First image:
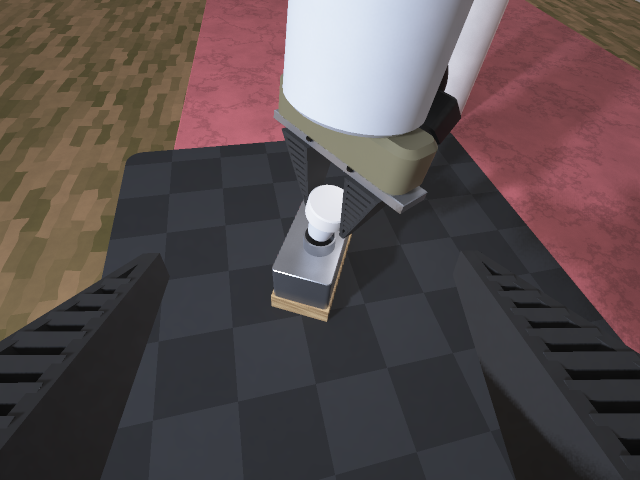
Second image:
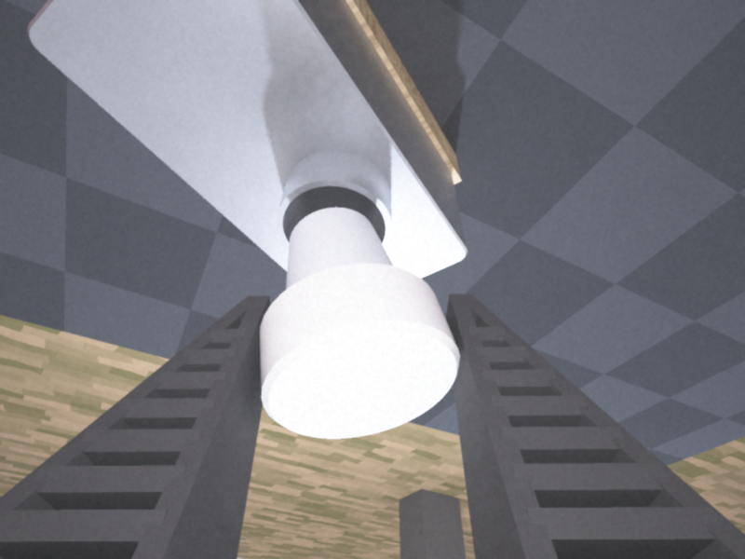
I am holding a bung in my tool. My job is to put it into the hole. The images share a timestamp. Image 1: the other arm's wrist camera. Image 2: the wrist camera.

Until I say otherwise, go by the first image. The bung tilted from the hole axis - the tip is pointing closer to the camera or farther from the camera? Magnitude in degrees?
Farther, 8°
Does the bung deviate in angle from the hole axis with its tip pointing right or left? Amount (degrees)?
Left, 9°
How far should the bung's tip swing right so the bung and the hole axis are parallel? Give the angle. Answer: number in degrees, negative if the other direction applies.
9
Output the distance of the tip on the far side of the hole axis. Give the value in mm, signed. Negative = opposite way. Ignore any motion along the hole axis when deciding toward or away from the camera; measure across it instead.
0
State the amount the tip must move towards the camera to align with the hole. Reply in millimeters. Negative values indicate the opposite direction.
0
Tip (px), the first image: x=320, y=230
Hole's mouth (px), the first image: x=319, y=234
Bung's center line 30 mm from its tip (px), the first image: x=329, y=208
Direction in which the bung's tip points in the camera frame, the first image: [-0.21, 0.49, 0.84]
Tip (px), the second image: x=332, y=243
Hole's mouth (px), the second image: x=334, y=229
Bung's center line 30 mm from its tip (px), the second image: x=358, y=357
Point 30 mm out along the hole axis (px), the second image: x=321, y=339
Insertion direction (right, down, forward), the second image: [0.02, -0.72, 0.70]
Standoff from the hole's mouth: 4 mm
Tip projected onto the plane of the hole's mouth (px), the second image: x=334, y=230
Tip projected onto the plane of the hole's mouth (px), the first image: x=319, y=234
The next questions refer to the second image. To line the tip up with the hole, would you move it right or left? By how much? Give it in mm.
0 mm
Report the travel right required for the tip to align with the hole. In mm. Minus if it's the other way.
0
